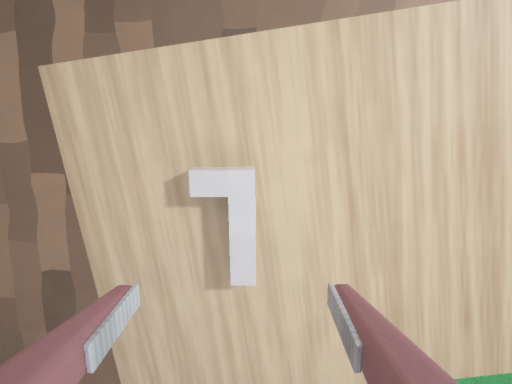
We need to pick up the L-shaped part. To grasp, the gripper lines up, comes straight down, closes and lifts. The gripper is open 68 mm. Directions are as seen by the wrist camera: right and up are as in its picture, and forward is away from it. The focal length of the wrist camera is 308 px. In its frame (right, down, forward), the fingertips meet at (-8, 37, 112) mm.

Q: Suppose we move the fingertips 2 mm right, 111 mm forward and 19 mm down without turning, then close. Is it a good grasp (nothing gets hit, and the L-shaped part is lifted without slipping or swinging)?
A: Yes
